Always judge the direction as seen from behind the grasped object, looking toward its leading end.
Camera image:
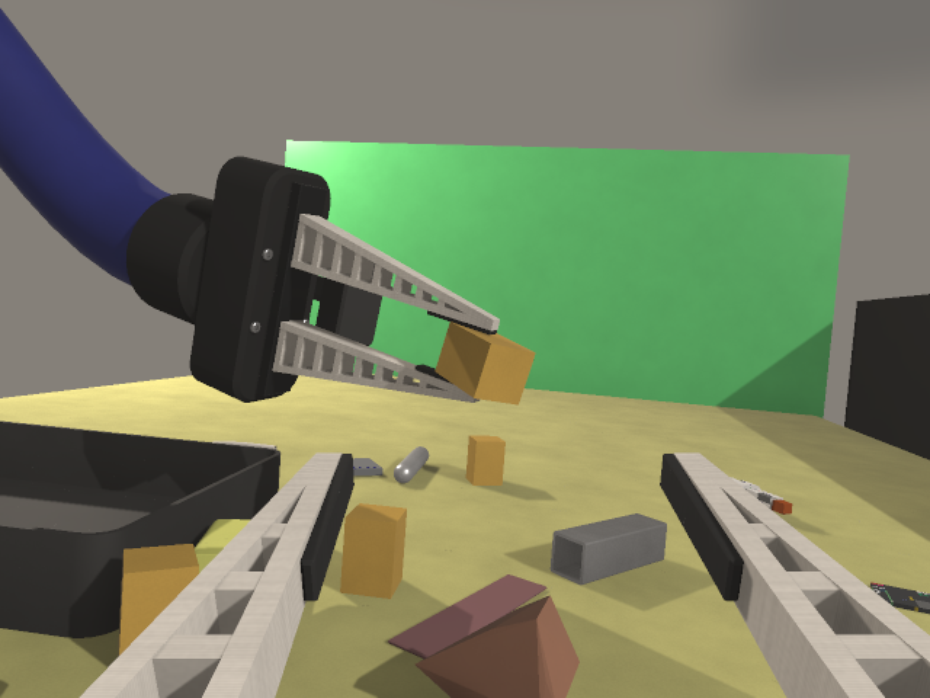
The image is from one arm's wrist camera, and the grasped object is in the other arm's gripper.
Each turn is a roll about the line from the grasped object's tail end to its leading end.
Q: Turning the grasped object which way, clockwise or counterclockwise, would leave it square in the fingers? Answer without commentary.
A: clockwise
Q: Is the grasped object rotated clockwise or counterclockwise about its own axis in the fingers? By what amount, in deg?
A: counterclockwise, 5 degrees
